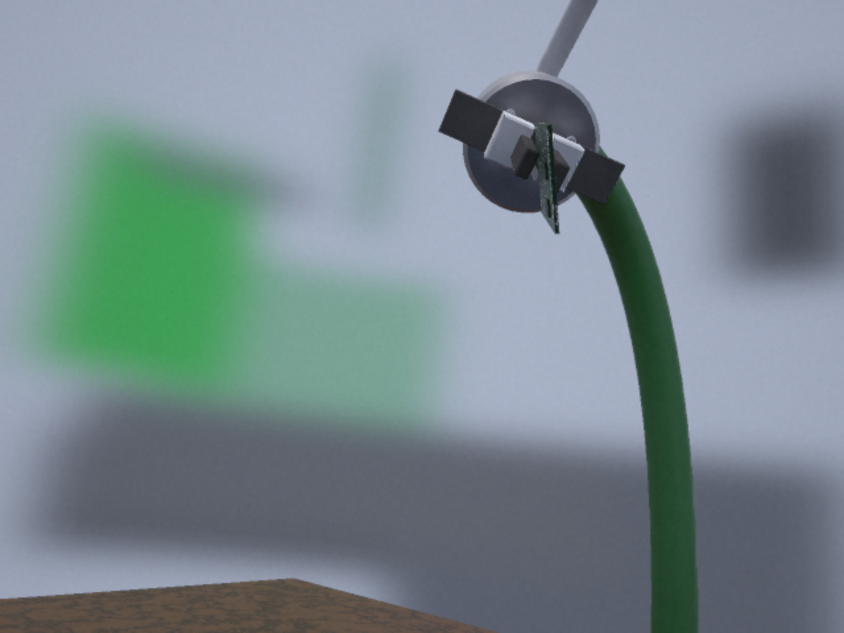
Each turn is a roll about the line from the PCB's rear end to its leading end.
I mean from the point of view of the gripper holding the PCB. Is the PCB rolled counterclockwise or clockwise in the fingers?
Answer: Clockwise
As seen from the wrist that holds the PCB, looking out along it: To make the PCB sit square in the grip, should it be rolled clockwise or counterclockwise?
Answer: Counterclockwise
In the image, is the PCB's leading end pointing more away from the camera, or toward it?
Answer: Toward
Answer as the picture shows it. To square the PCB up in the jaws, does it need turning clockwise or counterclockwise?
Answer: Clockwise
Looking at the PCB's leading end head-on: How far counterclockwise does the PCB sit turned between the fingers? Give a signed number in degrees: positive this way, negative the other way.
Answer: +31
